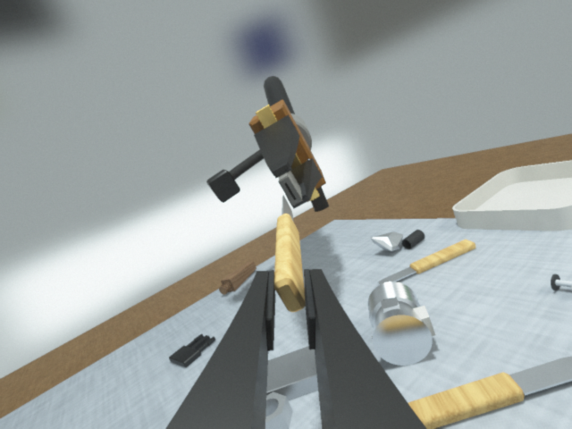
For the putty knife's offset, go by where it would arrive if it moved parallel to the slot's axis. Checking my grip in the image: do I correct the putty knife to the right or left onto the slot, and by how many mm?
Right, 3 mm
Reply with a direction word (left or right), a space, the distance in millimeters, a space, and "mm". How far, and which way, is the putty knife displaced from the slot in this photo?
left 3 mm
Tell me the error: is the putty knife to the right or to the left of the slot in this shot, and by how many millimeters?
To the left, 3 millimeters
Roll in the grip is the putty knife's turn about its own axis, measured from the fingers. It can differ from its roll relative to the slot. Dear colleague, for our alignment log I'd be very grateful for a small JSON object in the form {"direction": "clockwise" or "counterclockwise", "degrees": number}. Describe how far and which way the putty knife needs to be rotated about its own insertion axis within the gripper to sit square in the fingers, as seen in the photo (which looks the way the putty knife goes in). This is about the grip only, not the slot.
{"direction": "clockwise", "degrees": 25}
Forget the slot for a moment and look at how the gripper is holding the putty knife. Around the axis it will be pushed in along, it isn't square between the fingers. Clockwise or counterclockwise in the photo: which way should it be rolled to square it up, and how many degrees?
clockwise, 25 degrees
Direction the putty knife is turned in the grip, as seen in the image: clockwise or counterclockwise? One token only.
counterclockwise
